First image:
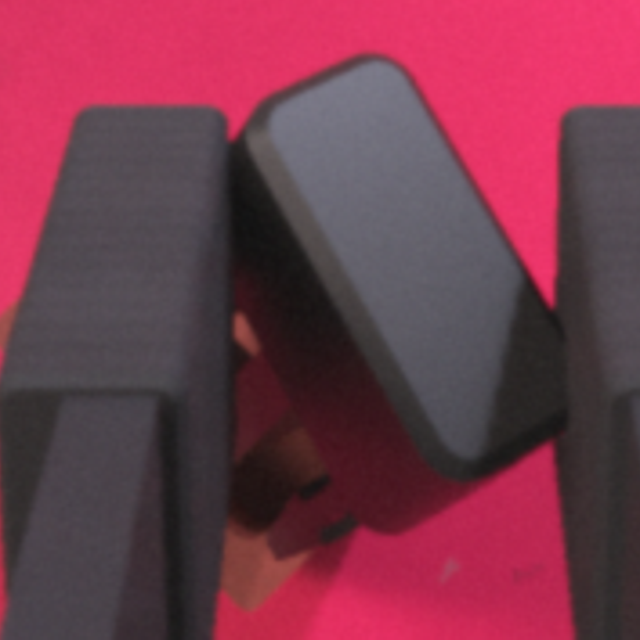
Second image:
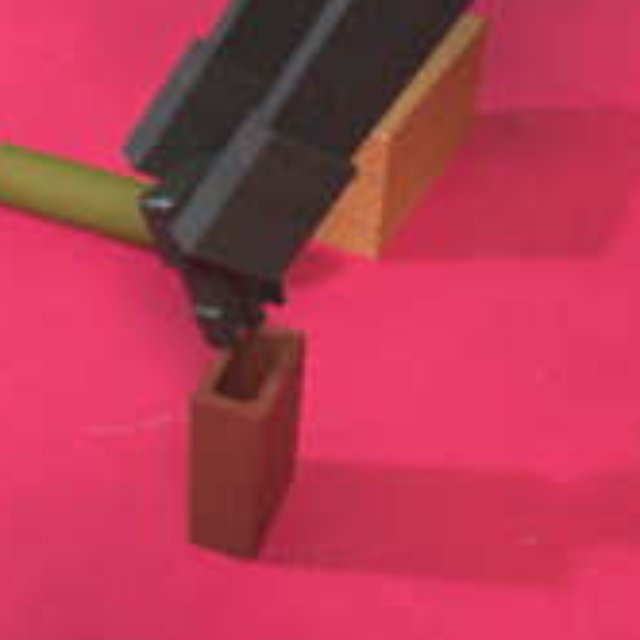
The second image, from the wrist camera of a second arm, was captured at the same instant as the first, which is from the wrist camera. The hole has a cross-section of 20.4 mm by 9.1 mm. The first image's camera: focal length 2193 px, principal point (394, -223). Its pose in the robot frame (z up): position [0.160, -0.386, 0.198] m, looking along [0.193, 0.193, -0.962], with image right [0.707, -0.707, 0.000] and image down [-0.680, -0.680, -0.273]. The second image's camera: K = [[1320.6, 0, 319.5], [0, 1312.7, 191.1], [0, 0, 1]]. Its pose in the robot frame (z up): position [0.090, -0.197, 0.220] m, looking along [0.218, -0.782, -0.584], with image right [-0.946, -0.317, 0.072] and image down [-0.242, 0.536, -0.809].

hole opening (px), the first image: (193, 391)
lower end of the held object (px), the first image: (263, 416)
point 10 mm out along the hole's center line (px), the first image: (180, 391)
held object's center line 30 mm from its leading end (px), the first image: (395, 280)
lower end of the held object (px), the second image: (248, 323)
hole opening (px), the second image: (250, 364)
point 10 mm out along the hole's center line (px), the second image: (252, 326)
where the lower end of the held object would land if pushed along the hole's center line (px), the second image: (247, 346)
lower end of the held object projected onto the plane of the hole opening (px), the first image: (268, 415)

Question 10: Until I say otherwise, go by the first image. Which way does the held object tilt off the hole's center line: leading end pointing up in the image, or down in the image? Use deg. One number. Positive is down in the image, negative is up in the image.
14

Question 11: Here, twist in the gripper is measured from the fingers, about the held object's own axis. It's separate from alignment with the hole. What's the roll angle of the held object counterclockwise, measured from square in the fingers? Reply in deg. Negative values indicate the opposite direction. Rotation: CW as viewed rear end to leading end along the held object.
32

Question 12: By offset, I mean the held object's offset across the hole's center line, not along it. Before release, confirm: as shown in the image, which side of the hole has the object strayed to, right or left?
Right

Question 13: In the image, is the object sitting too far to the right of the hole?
Yes

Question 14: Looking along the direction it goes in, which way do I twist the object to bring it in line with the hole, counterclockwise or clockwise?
Twist it 16° counterclockwise.

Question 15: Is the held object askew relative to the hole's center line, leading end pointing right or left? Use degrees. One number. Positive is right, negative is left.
-17

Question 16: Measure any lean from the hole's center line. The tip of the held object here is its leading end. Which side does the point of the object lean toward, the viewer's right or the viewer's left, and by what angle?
The viewer's left, 17°

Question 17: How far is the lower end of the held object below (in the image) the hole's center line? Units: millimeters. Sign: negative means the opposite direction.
1.6

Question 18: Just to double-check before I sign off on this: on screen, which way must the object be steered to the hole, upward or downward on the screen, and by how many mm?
Upward, 1.6 mm
